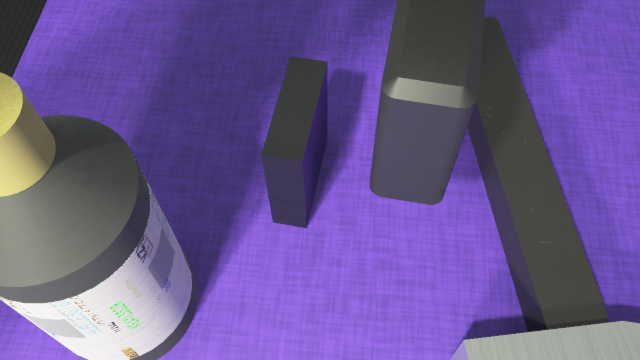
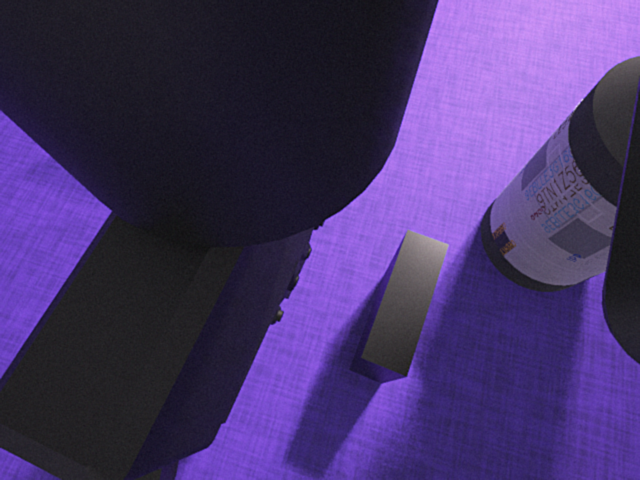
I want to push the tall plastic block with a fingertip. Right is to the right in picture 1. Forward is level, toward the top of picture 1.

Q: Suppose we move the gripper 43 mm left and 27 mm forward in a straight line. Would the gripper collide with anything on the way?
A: Yes.
